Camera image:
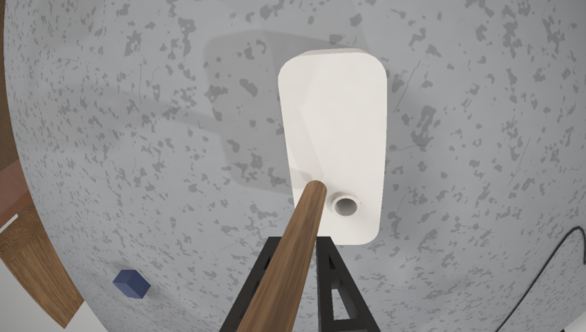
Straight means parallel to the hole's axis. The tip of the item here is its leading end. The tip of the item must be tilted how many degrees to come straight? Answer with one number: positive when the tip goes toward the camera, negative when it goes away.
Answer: +12.1°
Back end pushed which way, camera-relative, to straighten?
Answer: Away from the camera.
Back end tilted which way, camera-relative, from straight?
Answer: Toward the camera.
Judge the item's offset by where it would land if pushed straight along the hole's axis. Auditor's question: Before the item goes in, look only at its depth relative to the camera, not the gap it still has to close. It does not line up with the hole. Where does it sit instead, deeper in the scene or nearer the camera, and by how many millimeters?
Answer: Nearer the camera, 9 mm
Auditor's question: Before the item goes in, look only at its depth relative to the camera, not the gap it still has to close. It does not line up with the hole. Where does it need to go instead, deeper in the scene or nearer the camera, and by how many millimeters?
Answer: Deeper in the scene, 9 mm
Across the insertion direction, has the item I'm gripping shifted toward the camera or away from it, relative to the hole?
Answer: It has shifted toward the camera.
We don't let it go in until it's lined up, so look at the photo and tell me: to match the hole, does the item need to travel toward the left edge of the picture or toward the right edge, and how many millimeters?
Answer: Toward the right edge, 12 mm
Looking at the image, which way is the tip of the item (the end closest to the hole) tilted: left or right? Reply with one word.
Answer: right
